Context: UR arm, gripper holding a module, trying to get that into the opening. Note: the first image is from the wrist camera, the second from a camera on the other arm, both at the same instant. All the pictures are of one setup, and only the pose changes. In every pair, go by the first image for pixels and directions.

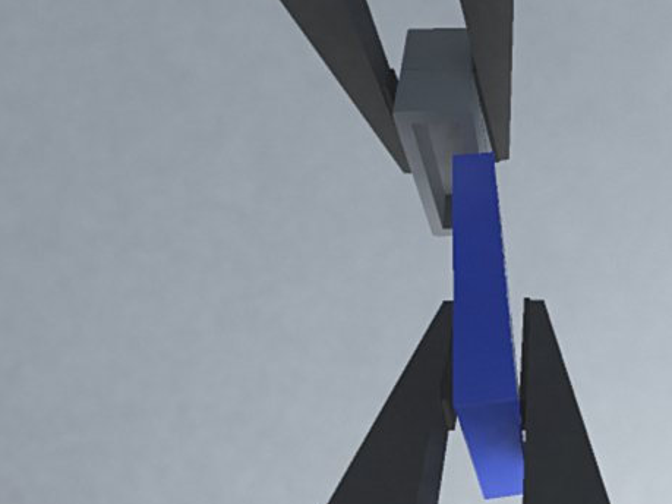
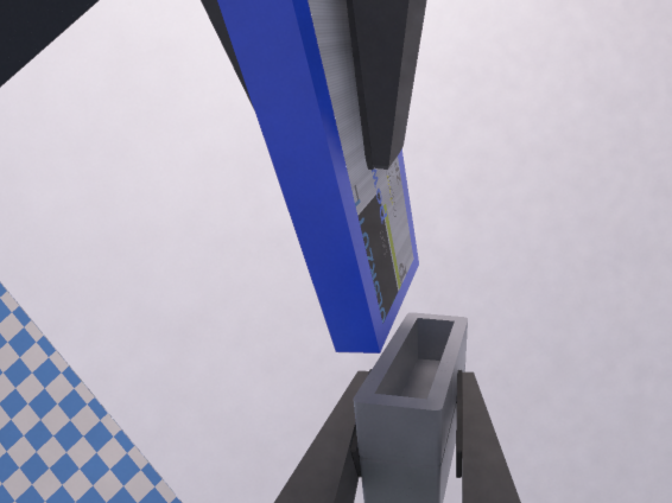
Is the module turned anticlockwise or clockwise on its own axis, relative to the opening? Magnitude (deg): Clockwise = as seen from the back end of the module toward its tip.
0°
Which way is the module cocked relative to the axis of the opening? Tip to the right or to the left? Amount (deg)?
left, 3°
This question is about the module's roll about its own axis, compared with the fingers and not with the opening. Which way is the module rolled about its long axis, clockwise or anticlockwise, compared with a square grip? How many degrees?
anticlockwise, 1°

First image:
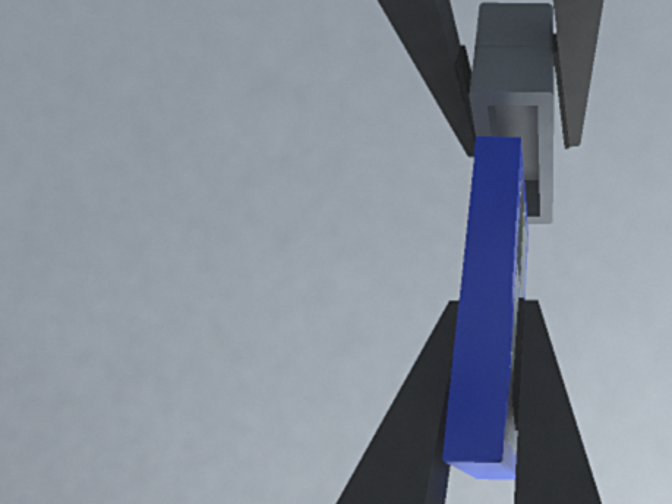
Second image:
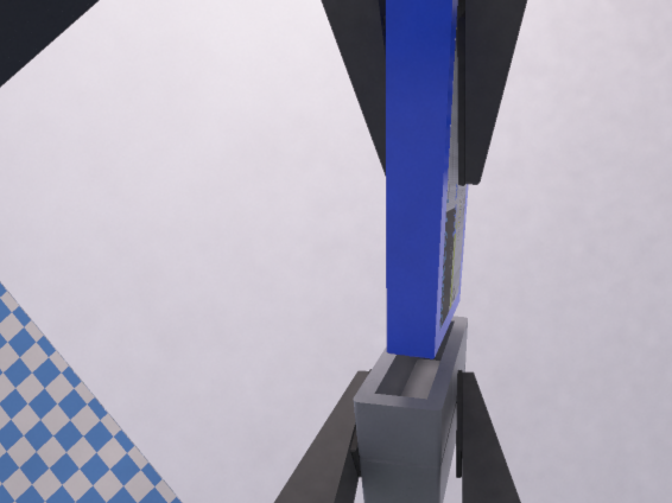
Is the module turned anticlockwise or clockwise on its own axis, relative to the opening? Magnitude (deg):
0°
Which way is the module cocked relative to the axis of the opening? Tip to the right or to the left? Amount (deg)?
right, 1°
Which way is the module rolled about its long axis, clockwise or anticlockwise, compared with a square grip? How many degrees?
0°

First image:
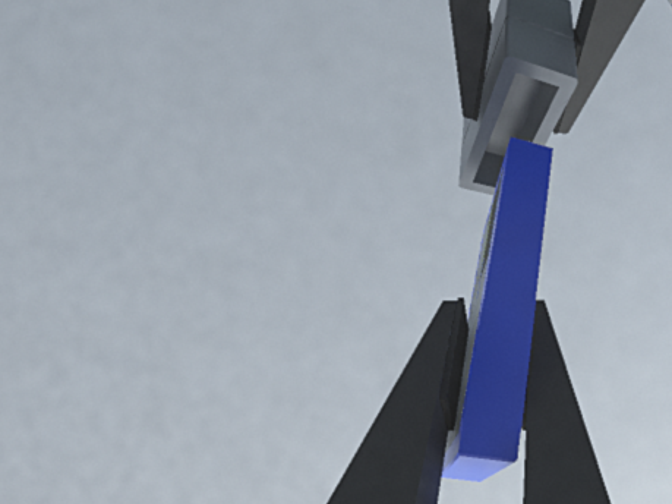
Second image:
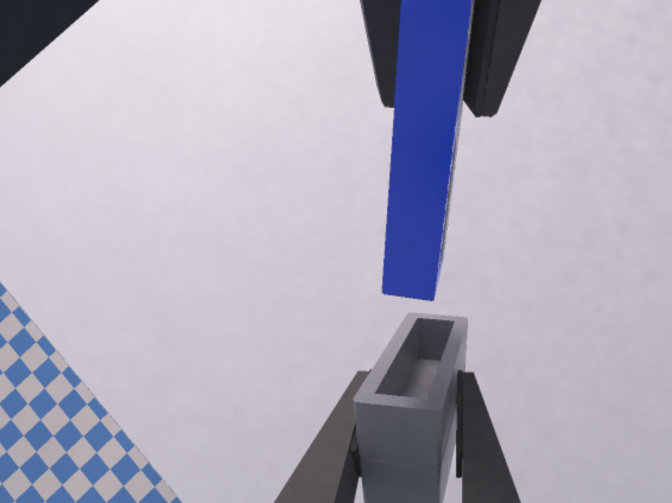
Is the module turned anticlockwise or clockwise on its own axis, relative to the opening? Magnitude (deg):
anticlockwise, 7°
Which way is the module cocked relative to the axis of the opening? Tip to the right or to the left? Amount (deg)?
right, 7°
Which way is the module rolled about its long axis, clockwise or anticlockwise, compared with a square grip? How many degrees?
clockwise, 15°

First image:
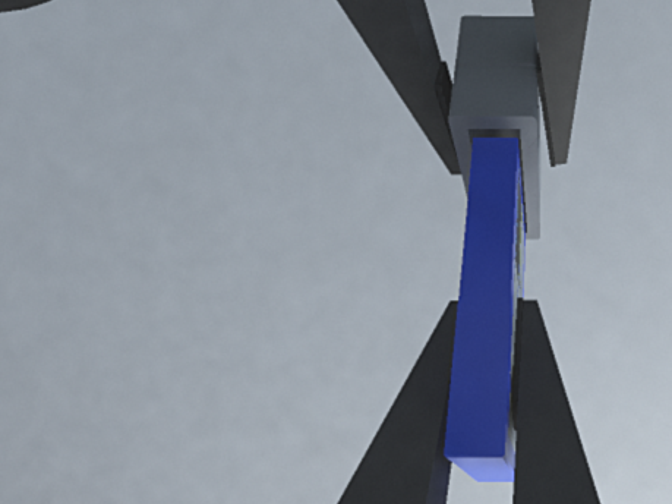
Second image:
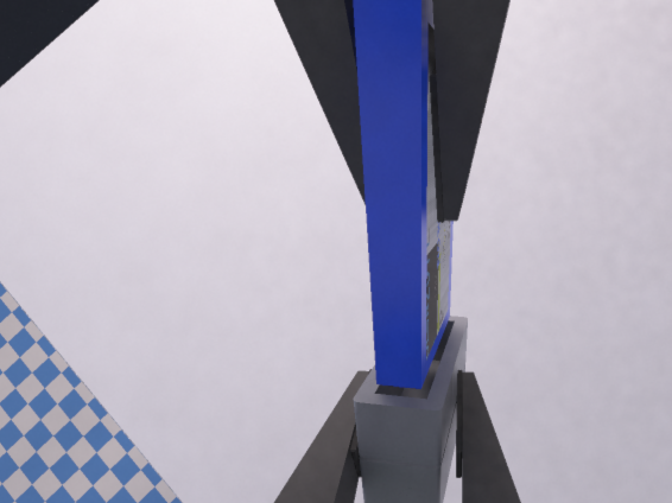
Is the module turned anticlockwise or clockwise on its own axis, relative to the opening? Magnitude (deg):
0°
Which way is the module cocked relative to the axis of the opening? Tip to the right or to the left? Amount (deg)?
0°
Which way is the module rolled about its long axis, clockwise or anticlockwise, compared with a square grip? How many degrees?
0°

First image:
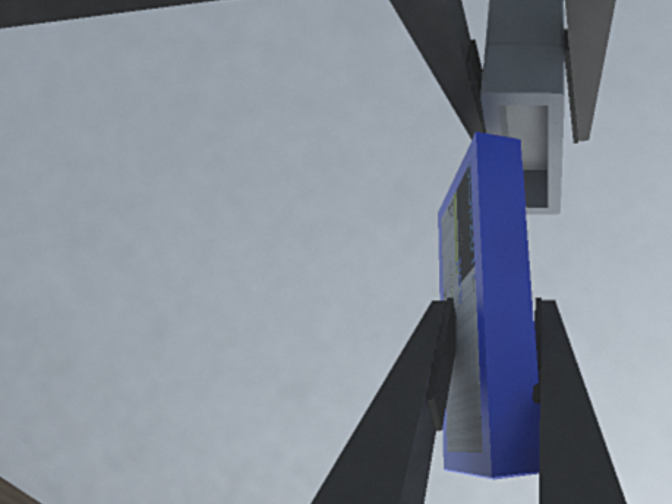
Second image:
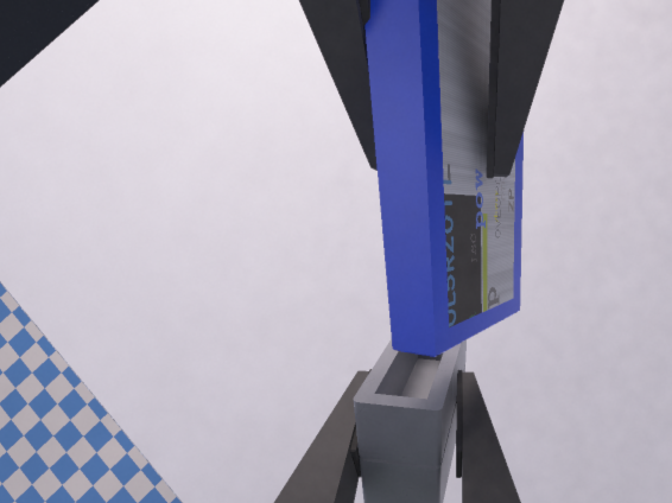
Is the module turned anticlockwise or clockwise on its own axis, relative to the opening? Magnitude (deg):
clockwise, 22°
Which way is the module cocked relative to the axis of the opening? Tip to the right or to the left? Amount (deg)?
left, 6°
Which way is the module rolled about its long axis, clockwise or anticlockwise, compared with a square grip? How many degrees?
clockwise, 23°

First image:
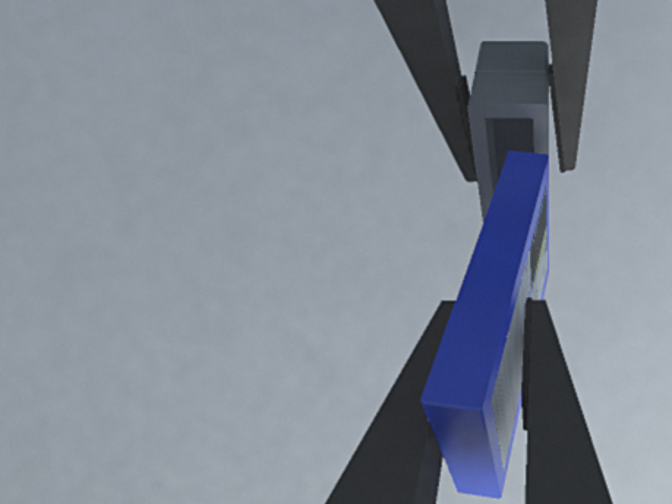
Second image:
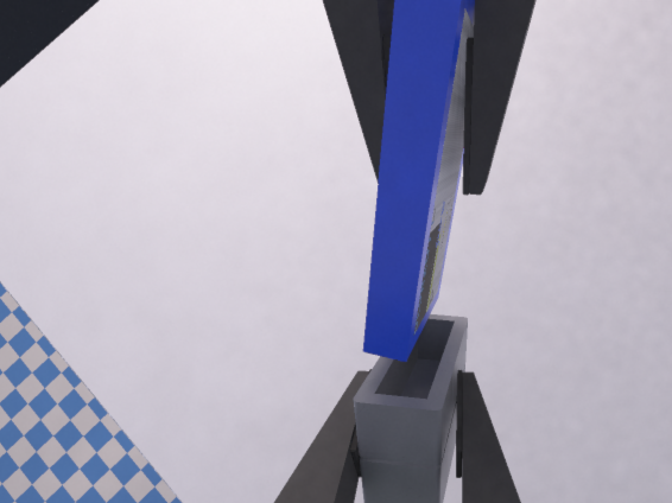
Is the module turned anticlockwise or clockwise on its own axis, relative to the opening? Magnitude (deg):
0°
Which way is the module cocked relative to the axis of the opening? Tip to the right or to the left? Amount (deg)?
right, 9°
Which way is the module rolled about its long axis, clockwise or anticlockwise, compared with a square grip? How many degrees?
0°
